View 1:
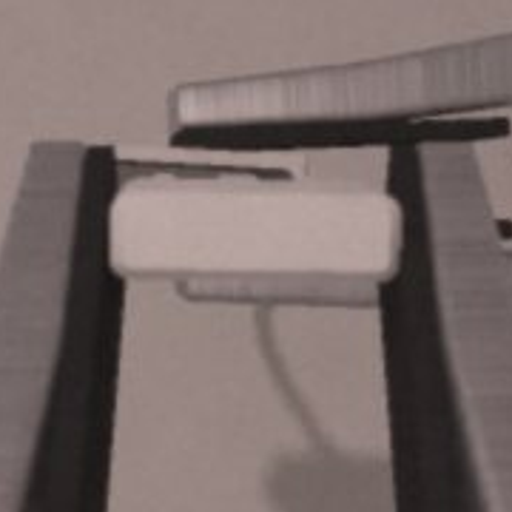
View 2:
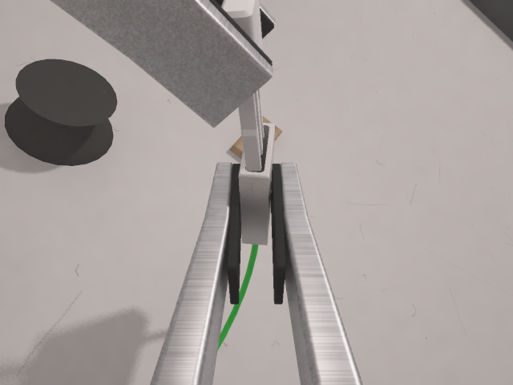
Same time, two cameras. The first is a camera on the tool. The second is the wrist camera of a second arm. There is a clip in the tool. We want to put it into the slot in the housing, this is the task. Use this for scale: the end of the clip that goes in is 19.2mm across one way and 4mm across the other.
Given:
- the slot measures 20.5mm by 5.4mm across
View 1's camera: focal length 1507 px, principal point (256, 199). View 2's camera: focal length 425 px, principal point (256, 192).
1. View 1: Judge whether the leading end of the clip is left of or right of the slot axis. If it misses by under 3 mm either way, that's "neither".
right

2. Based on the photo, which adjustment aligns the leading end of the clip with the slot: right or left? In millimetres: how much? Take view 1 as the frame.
left, 3.7 mm

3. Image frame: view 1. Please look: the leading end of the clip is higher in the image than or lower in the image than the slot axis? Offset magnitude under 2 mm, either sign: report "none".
none

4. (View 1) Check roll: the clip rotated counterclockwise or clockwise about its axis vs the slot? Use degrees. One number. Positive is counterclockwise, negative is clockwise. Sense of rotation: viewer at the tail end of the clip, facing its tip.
2.6

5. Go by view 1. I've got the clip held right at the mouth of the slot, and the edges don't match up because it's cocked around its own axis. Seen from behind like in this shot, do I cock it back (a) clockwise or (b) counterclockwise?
a

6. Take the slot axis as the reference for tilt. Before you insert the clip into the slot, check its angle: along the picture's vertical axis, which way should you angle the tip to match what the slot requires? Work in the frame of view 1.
Down

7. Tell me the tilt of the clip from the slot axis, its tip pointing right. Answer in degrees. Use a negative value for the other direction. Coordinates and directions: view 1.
6.6
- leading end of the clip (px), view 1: (236, 193)
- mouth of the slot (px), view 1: (199, 188)
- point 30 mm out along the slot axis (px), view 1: (244, 186)
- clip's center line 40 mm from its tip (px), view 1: (255, 235)
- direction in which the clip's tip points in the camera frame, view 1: [-0.05, -0.09, 0.99]
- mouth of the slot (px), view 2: (257, 147)
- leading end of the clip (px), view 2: (255, 152)
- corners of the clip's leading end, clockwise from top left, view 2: (250, 135), (264, 134), (261, 170), (246, 171)
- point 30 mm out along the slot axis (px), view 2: (257, 53)
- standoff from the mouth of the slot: 1.5 mm
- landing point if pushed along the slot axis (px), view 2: (255, 155)
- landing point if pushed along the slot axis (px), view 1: (233, 193)
